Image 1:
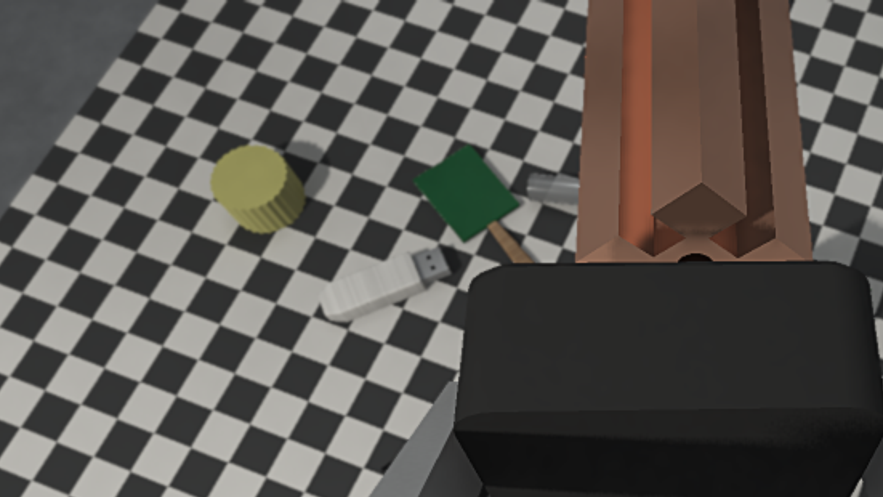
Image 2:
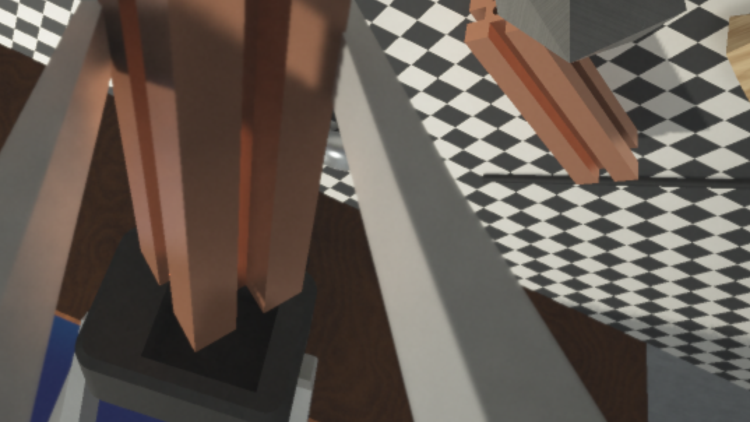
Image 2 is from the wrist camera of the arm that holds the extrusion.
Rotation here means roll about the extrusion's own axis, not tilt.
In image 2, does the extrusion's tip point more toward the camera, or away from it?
Away

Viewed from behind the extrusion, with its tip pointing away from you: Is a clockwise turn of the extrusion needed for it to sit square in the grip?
Yes
